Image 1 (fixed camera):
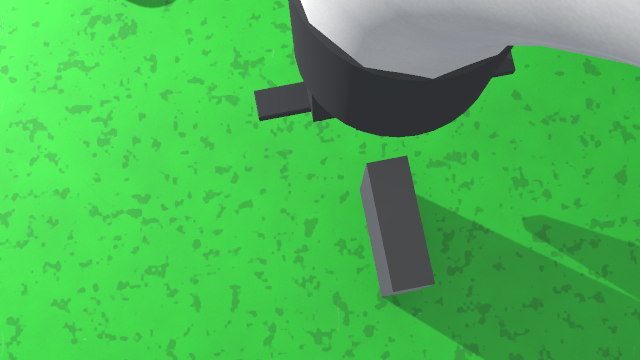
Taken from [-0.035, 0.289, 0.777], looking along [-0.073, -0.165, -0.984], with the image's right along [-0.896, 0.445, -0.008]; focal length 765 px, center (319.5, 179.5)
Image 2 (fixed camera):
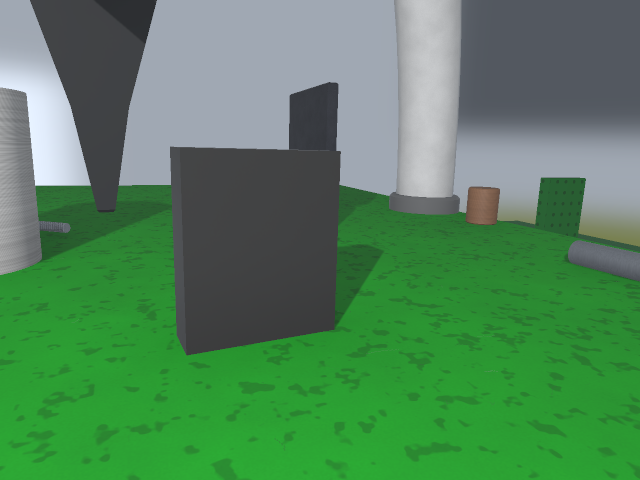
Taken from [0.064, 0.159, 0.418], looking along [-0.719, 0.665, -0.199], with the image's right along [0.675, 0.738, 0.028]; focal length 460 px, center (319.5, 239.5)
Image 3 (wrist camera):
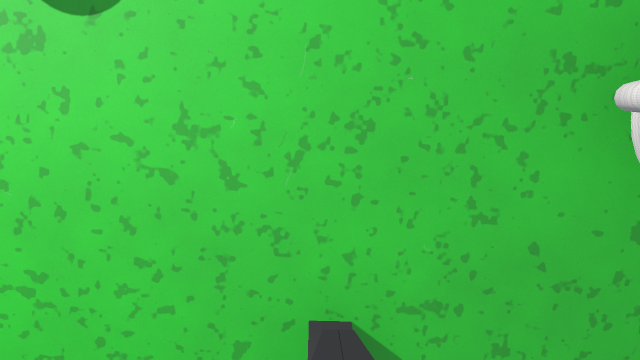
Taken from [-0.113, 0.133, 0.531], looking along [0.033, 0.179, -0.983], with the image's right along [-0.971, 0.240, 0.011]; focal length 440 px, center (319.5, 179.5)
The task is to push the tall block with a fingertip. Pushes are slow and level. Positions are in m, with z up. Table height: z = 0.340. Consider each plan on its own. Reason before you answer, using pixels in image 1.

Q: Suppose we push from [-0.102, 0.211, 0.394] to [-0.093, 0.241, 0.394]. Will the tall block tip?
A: Center of mass: [393, 231]
Path: [374, 124] to [386, 181]
The push is 0.054 m up, and the edge of the base is 0.031 m past the center of mass.
Tipping takes table friction over about 0.6, and most tables have less.
Answer: No

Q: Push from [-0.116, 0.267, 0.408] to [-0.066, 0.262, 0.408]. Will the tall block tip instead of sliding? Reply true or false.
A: Center of mass: [393, 231]
Path: [454, 202] to [357, 240]
The push is 0.068 m up, and the edge of the base is 0.010 m past the center of mass.
Tipping takes table friction over about 0.1, and most tables have more.
Answer: true

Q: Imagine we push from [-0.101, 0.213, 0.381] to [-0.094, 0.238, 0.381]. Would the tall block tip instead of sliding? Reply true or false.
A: Center of mass: [393, 231]
Path: [373, 133] to [382, 180]
The push is 0.041 m up, and the edge of the base is 0.031 m past the center of mass.
Tipping takes table friction over about 0.8, and most tables have less.
Answer: false
